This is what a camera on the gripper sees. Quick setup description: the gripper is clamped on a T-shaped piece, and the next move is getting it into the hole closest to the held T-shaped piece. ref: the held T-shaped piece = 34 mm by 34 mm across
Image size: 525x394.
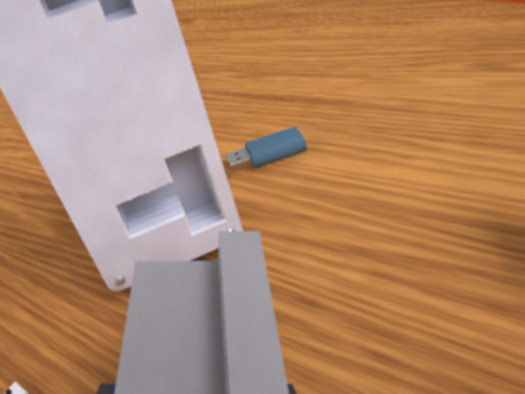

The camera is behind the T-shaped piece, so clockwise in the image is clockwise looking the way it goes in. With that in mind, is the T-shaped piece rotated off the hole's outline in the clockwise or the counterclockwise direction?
It's rotated off in the clockwise direction.
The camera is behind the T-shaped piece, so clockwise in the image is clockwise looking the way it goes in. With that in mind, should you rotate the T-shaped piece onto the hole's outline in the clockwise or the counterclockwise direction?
Rotate it in the counterclockwise direction.
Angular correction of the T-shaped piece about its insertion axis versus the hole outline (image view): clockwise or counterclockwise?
counterclockwise
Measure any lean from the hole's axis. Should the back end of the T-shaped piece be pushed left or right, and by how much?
Right, 16°
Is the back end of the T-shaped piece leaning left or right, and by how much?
Left, 16°
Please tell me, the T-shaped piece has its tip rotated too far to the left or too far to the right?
Too far to the right.
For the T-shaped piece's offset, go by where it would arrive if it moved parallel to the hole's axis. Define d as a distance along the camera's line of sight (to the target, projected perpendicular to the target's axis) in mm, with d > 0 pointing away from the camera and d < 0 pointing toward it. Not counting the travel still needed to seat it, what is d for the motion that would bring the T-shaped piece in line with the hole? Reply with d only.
7.0
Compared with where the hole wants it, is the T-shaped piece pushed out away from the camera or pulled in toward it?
Pulled in
